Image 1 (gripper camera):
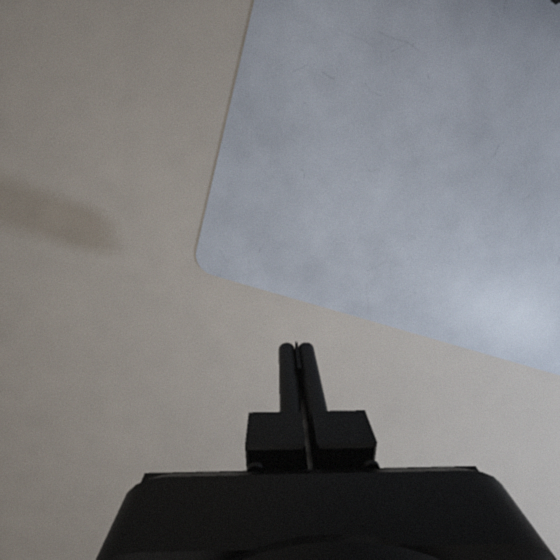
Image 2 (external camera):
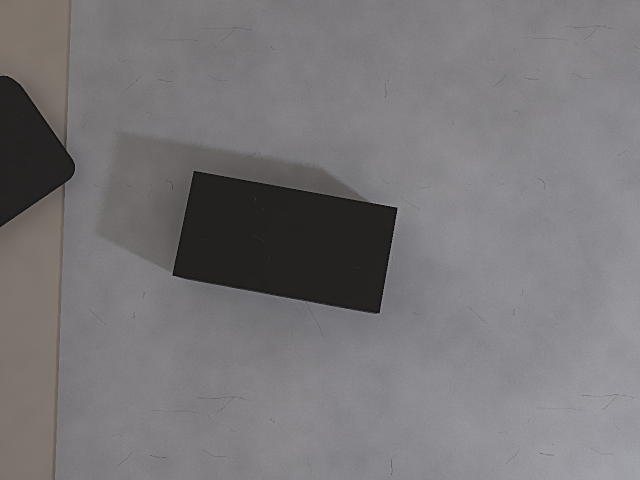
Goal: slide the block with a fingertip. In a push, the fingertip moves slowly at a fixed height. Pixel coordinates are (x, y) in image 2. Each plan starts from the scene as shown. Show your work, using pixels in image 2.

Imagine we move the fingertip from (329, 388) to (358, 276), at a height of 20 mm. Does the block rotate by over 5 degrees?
Center of mass: (287, 244)
Looking along the push, its line passes 42 mm right of the center of mass.
Pushing on the right turns it counterclockwise.
Answer: Yes

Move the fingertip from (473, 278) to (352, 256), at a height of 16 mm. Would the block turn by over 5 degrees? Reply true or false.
Center of mass: (287, 244)
The line of the push goes through the center of mass.
That leaves almost no lever to turn it.
Answer: false

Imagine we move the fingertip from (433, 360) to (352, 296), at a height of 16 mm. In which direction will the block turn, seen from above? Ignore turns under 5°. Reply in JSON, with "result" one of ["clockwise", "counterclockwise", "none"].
Center of mass: (287, 244)
Looking along the push, its line passes 1 mm left of the center of mass.
That leaves almost no lever to turn it.
Answer: {"result": "none"}

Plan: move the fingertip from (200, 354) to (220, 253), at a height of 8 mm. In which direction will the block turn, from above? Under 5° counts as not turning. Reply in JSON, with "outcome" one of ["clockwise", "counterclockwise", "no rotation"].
Center of mass: (287, 244)
Looking along the push, its line passes 36 mm left of the center of mass.
Pushing on the left turns it clockwise.
Answer: {"outcome": "clockwise"}

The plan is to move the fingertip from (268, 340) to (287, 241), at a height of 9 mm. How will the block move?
Center of mass: (287, 244)
Looking along the push, its line passes 1 mm left of the center of mass.
That leaves almost no lever to turn it.
Answer: It slides along with almost no turn.
